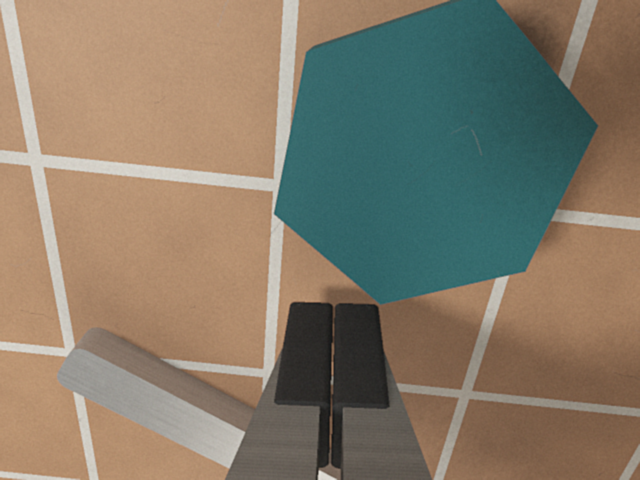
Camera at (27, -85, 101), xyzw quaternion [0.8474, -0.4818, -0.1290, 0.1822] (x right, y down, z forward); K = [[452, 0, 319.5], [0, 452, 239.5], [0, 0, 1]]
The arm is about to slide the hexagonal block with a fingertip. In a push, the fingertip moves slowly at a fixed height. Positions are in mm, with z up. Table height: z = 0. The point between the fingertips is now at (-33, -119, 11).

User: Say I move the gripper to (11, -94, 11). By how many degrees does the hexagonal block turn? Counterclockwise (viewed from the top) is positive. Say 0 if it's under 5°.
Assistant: -28

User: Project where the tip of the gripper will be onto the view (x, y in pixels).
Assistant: (336, 125)

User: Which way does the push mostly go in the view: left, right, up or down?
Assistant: up

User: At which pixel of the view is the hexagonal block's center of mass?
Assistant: (416, 155)

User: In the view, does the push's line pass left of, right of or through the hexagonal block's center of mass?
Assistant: Left of it
